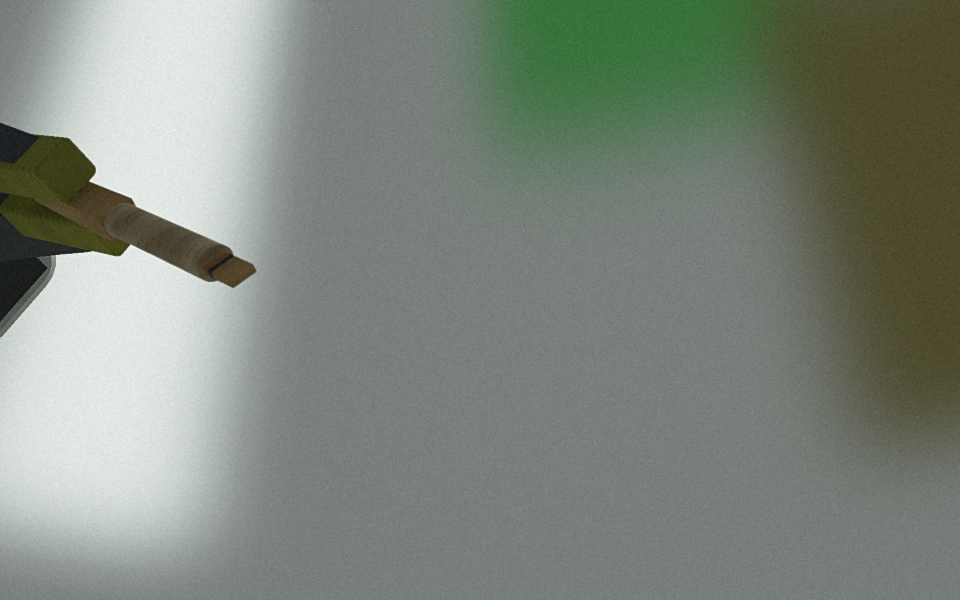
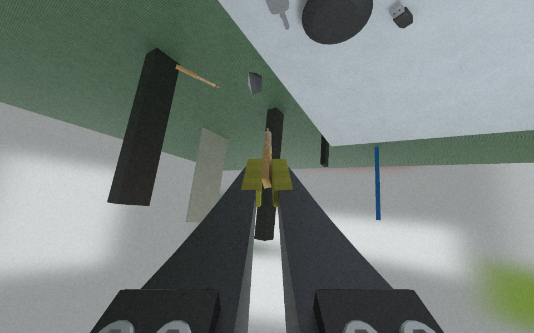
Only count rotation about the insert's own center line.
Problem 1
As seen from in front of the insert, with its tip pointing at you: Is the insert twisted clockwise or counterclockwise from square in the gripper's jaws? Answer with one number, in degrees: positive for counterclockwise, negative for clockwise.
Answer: -13.1

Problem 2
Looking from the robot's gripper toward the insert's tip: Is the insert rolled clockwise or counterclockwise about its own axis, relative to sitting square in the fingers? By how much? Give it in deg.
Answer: 13.1° counterclockwise

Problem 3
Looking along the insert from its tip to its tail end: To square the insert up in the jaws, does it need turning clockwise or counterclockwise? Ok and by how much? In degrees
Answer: 13.1° counterclockwise

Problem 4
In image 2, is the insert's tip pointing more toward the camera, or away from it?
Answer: away

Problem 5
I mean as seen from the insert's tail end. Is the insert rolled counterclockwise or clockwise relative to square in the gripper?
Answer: counterclockwise
